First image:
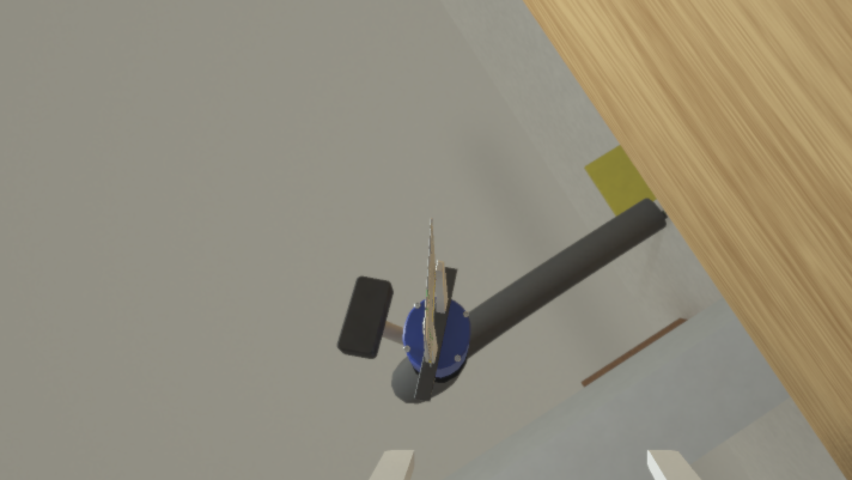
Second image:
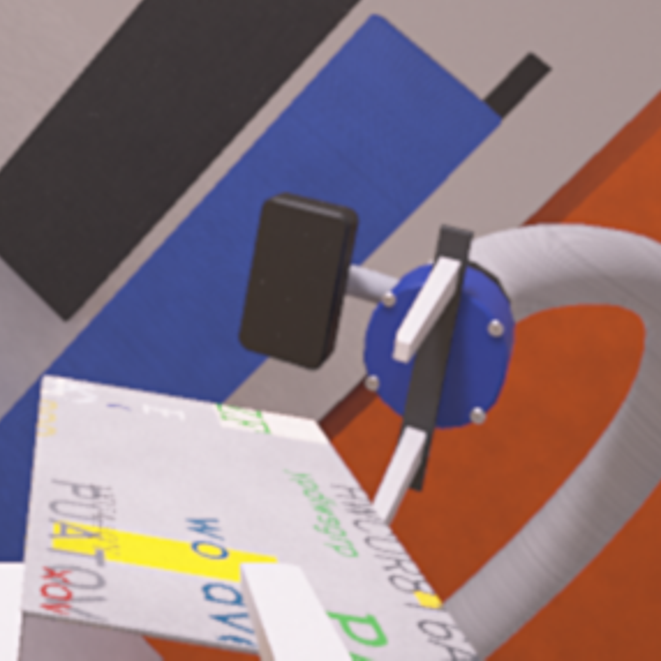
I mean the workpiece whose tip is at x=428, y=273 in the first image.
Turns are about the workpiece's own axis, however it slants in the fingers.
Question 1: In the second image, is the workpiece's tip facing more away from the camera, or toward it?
away

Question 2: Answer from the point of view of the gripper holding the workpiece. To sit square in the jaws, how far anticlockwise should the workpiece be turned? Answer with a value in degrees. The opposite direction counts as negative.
10

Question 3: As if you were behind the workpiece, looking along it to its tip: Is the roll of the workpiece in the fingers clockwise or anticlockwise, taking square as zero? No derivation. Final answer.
clockwise
